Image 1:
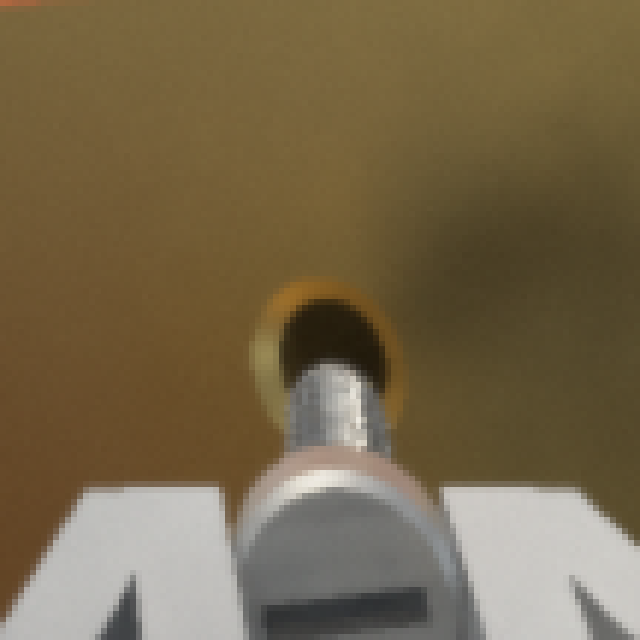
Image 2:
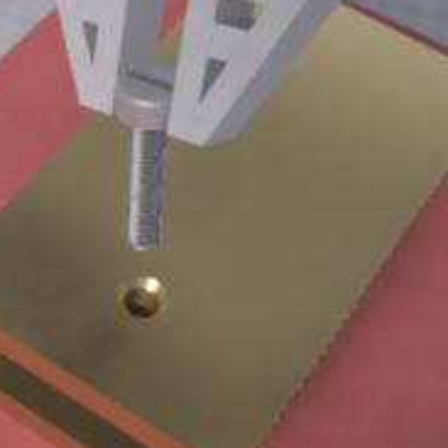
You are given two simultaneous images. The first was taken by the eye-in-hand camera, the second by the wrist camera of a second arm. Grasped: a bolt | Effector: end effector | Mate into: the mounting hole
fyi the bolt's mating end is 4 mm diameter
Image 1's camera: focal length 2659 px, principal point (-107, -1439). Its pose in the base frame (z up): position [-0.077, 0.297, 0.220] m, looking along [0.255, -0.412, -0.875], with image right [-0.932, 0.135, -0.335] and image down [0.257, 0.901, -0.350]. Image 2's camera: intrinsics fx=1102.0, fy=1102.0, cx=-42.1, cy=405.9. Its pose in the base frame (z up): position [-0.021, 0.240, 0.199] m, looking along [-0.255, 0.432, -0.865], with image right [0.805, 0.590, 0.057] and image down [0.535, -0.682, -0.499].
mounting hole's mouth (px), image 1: (328, 367)
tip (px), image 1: (337, 422)
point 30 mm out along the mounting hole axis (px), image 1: (154, 592)
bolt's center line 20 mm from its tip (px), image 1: (345, 591)
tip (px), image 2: (142, 238)
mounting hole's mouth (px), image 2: (143, 298)
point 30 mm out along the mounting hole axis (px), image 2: (202, 128)
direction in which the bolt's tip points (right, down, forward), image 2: [0.09, 0.61, 0.79]
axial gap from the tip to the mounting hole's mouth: 10.2 mm
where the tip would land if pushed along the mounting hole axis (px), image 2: (126, 289)
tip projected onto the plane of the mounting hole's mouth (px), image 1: (382, 358)
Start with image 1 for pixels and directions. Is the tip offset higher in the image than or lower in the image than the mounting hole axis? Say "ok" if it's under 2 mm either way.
ok
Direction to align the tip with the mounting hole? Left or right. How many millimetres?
left, 2.3 mm
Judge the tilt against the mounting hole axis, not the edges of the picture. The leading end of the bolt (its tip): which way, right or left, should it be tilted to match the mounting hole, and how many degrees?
Right, 11.5°
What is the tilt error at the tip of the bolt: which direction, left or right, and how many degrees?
Left, 11.5°
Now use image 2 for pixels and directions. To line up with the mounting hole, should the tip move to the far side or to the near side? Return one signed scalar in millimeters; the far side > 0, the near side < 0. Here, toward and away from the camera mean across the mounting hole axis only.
-0.5
